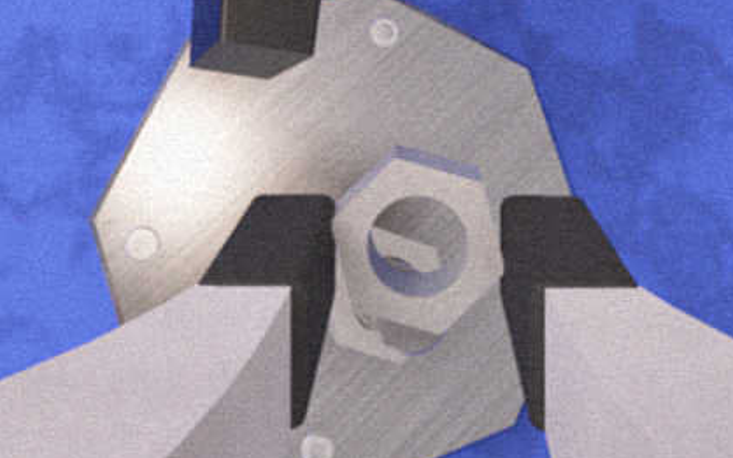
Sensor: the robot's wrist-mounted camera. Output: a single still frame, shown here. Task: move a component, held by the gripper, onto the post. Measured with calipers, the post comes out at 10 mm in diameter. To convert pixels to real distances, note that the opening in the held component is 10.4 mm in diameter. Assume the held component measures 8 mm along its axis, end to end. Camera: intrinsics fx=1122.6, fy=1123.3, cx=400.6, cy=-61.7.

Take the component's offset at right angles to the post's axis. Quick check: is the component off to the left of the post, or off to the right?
It's off to the left.
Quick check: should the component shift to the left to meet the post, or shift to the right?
It should shift to the right.
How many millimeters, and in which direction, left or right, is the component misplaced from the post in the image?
2.9 mm, left
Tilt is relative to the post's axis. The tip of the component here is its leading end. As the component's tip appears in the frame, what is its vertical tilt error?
Tip tilted up
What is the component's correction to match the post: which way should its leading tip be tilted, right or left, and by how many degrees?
Left, 11 degrees
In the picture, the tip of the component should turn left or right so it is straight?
left
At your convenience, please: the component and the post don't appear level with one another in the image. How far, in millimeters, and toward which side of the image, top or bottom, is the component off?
Toward the top, 11.7 mm
